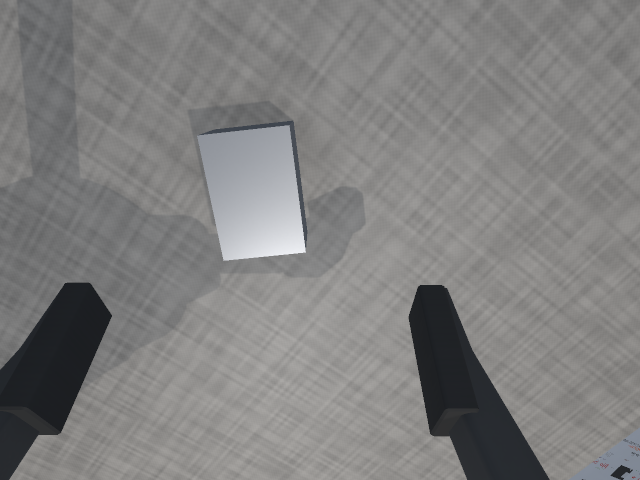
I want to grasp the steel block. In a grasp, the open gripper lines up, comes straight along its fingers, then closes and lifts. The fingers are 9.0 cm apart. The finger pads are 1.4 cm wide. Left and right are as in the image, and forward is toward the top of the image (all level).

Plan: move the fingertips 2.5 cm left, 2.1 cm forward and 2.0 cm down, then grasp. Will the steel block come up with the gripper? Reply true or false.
false

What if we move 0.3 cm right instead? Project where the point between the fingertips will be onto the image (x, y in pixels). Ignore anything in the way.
[268, 300]

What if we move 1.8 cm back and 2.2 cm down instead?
[269, 314]

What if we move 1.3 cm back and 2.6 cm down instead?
[270, 296]

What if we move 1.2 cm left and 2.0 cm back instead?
[224, 357]
